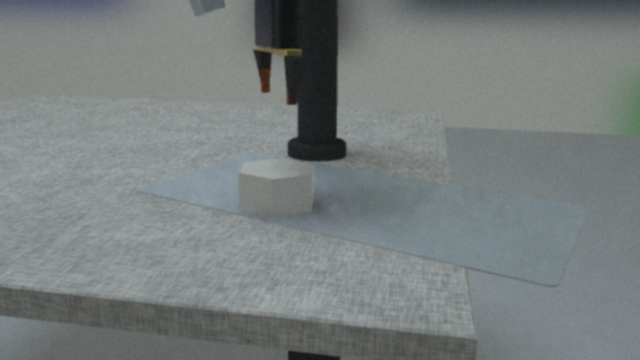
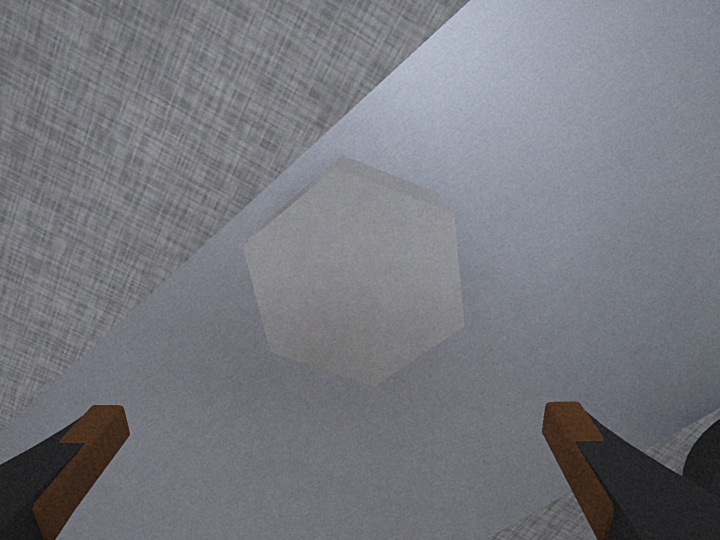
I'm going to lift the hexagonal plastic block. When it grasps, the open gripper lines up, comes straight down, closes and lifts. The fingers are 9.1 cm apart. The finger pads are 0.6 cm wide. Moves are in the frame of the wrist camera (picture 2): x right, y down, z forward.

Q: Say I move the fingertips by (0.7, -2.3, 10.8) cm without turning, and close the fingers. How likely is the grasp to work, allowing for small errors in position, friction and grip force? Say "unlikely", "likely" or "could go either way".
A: likely

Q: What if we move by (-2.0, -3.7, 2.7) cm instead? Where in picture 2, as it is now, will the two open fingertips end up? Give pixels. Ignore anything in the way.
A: (107, 257) and (430, 251)

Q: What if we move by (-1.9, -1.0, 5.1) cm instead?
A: (148, 338) and (420, 334)

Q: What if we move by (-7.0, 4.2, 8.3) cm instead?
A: (60, 456) and (282, 455)

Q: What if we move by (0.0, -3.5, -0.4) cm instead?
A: (118, 263) and (550, 255)

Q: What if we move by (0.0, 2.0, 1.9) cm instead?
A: (164, 470) and (513, 470)

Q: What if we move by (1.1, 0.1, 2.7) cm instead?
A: (217, 389) and (542, 387)

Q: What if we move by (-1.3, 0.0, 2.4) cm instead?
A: (125, 390) and (456, 387)
